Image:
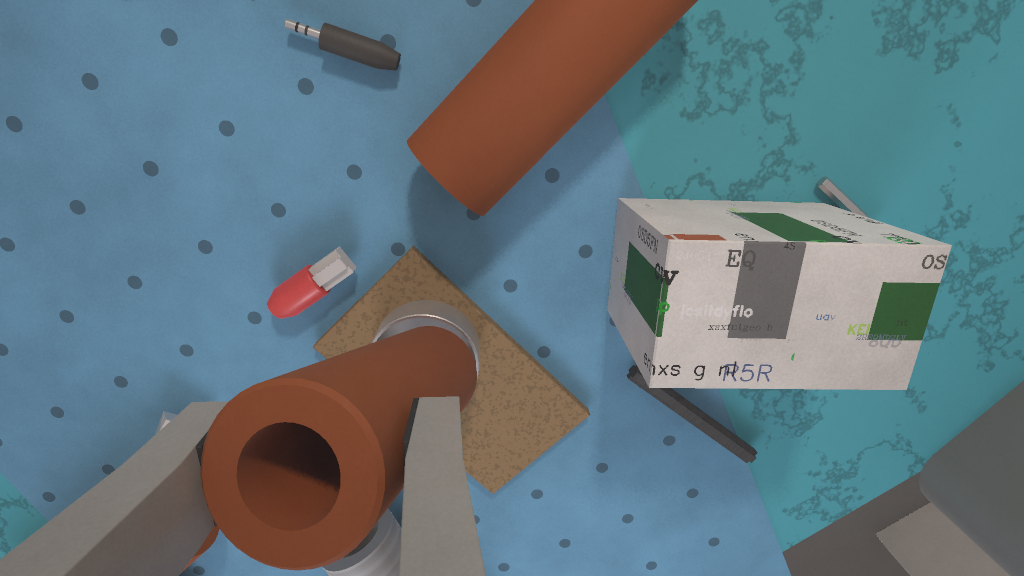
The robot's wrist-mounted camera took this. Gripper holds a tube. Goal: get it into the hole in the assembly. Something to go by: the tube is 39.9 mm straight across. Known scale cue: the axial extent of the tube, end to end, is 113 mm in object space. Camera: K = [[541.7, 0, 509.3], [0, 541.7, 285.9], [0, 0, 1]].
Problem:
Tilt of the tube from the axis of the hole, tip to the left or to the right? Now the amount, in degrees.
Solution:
12° right
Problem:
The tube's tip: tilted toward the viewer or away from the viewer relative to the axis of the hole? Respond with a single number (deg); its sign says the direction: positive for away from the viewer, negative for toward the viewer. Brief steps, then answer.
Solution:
Tip at (429, 374)
50 mm back along its center line: (389, 403)
If it were straight, that would be at (412, 449)
The difference has a component of 35.7 px toward the viewer
At about 2.66 px/mm, that's 35.7 / 2.66 = 13.4 mm
Its rear end leans asin(13.4 / 50) = 16° that way, so its tip points away from the viewer
Answer: 16
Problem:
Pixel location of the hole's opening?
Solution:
(423, 366)
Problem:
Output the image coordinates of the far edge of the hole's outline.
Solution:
(413, 410)
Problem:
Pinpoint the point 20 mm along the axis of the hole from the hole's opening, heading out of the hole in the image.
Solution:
(417, 390)
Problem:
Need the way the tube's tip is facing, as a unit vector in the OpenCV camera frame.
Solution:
[0.11, -0.02, 0.99]
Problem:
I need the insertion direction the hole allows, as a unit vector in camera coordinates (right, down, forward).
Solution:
[-0.03, -0.34, 0.94]
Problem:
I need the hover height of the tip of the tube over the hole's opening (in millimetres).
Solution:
7.0
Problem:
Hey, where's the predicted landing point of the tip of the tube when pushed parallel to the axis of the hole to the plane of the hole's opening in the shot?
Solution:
(430, 366)
